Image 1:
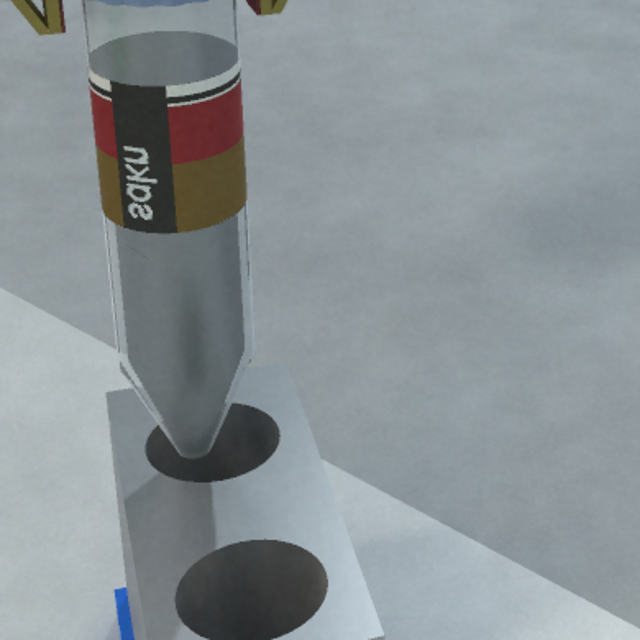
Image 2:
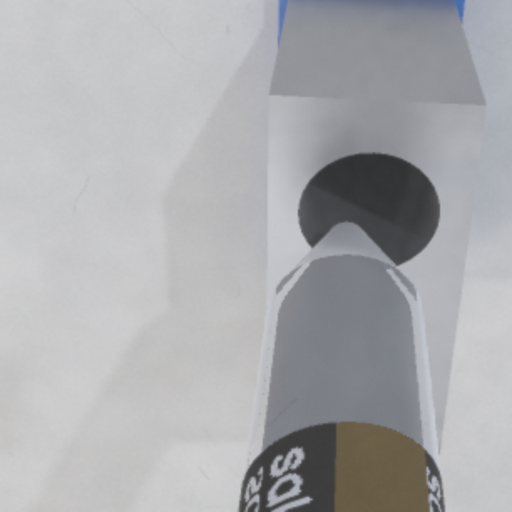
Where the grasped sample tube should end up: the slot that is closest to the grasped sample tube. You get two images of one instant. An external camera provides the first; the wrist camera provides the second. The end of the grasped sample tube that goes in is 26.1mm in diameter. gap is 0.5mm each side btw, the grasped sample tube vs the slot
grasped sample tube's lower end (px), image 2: [346, 236]
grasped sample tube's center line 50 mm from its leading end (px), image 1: [178, 236]
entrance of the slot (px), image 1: [213, 440]
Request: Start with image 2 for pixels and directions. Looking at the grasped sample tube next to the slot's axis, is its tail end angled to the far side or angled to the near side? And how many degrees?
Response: 0 degrees
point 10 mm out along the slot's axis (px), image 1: [210, 401]
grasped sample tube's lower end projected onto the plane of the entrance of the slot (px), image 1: [195, 455]
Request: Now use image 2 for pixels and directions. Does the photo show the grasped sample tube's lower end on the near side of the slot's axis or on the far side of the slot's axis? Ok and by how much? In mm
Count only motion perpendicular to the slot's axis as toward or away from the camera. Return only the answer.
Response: far side, 3.7 mm
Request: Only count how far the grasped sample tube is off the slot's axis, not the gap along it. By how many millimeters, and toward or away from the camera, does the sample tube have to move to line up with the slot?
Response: 3.7 mm toward the camera.
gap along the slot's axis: 1.8 mm
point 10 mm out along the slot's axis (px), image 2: [370, 245]
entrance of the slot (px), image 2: [369, 214]
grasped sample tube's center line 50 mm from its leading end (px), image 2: [343, 446]
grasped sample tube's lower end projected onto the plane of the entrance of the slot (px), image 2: [346, 230]
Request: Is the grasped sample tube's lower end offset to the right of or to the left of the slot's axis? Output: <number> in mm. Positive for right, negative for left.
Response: -4.5
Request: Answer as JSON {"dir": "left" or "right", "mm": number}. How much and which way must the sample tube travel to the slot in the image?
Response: {"dir": "right", "mm": 4.5}
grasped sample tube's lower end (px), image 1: [194, 448]
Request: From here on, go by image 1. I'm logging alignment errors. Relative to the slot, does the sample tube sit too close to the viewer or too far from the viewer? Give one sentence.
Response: It sits too close to the viewer.
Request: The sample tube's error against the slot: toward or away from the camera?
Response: Toward
